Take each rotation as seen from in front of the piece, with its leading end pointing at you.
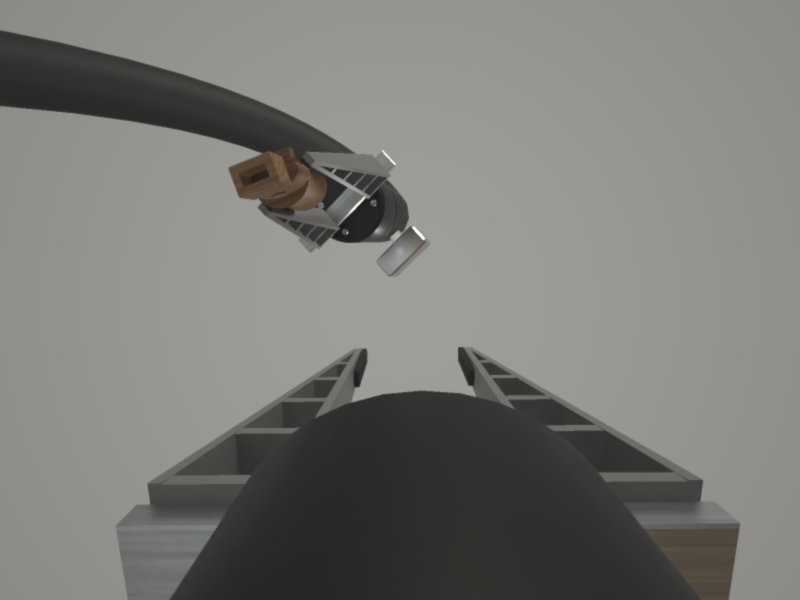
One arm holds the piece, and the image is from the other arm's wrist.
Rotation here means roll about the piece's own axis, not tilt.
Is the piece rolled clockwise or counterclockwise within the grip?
clockwise
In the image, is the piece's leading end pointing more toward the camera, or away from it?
toward
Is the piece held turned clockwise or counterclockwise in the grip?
clockwise
